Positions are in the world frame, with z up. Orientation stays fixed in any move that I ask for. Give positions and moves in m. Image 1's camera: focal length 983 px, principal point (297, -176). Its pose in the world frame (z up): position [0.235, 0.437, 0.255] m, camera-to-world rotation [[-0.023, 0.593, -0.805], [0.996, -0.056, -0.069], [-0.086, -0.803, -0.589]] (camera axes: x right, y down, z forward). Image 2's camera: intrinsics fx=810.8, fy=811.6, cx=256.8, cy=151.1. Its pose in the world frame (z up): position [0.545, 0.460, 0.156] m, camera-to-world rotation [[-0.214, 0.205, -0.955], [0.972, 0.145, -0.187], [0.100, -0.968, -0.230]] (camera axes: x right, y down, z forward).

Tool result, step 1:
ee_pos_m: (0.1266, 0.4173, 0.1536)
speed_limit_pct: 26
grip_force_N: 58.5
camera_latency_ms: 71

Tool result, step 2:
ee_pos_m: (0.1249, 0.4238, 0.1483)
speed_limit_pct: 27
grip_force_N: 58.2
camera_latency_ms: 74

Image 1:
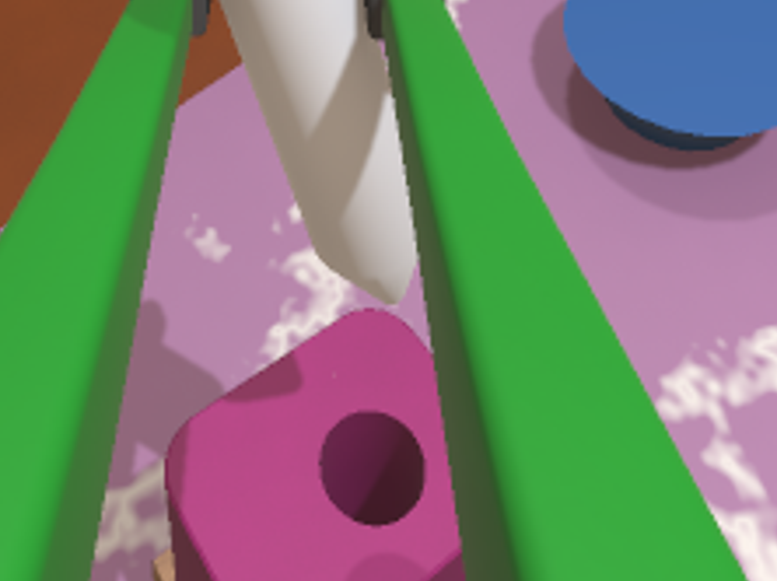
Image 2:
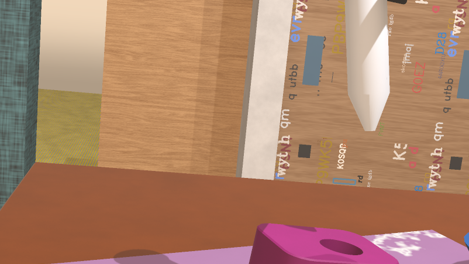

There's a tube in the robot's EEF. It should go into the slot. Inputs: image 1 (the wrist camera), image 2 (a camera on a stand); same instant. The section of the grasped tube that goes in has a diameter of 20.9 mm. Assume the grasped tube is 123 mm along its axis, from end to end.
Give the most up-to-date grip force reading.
58.2 N

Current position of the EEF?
(0.1249, 0.4238, 0.1483)

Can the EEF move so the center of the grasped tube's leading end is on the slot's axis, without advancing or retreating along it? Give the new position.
(0.1258, 0.4238, 0.1484)

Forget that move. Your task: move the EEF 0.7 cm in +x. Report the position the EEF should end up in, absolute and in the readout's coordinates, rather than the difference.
(0.1319, 0.4238, 0.1483)

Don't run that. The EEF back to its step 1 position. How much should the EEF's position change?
(0.0017, -0.0065, 0.0053)
